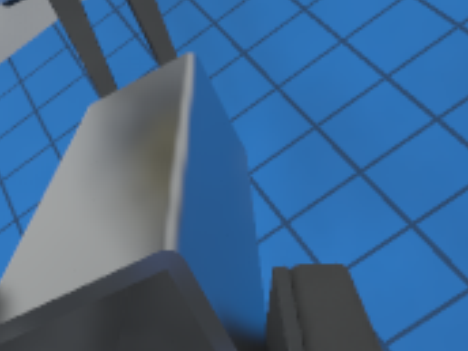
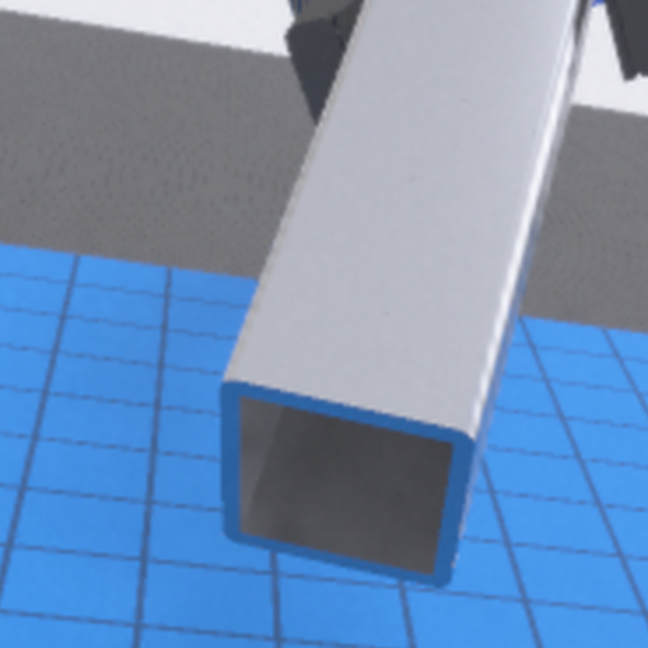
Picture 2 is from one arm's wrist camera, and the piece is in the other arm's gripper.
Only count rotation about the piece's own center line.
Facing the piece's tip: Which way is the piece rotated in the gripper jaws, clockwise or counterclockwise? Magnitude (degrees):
clockwise, 27.4°
